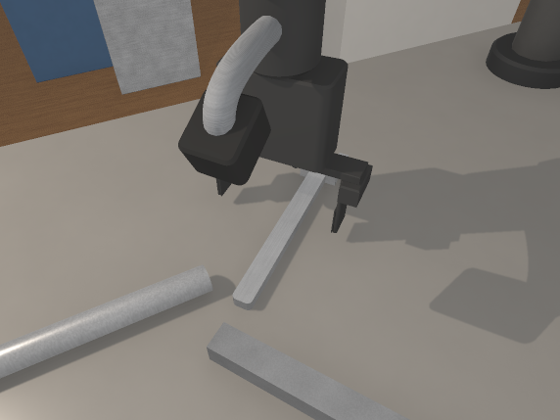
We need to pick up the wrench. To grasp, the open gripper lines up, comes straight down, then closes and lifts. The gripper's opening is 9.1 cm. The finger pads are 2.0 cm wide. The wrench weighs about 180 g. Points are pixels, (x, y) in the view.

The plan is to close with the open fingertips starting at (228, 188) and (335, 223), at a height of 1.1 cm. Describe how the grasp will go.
The fingers miss it, and close on air.
